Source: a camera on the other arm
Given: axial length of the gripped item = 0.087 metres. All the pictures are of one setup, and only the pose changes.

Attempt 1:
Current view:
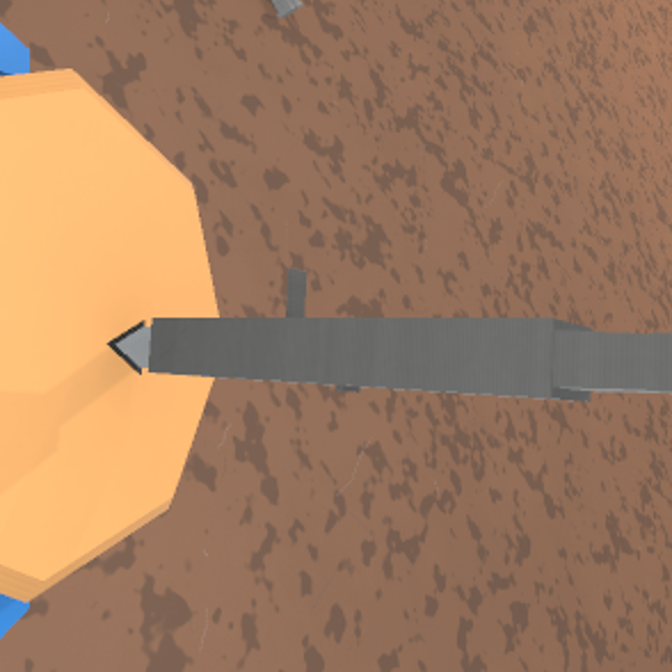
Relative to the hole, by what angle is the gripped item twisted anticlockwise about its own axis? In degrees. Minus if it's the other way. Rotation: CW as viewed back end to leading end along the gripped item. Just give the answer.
0
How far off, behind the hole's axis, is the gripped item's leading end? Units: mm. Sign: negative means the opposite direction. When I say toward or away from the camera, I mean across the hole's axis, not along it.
0
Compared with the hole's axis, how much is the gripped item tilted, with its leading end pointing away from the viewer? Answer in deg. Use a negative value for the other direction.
0
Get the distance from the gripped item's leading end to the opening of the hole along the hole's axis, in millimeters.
0 mm

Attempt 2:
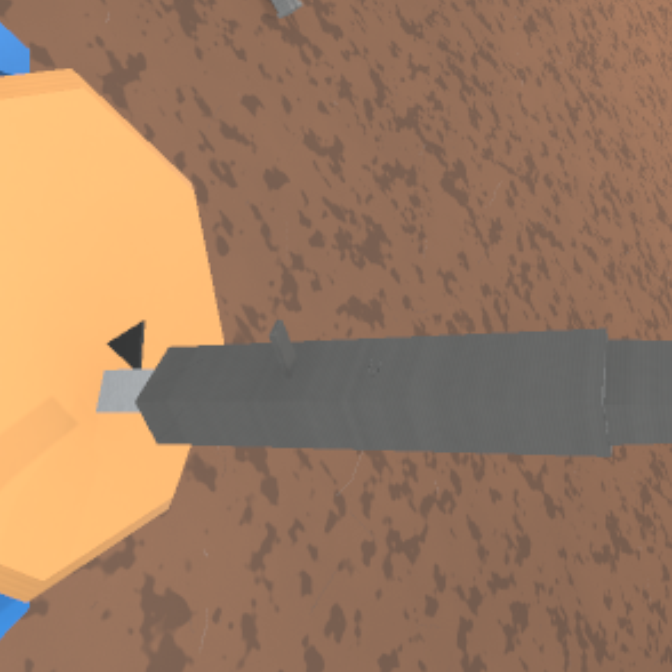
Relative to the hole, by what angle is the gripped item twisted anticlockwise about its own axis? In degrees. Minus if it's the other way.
44
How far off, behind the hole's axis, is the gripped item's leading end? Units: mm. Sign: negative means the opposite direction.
-5
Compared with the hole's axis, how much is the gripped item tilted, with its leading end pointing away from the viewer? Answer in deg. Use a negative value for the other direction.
-11
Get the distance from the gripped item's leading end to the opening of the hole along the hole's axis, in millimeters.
2 mm
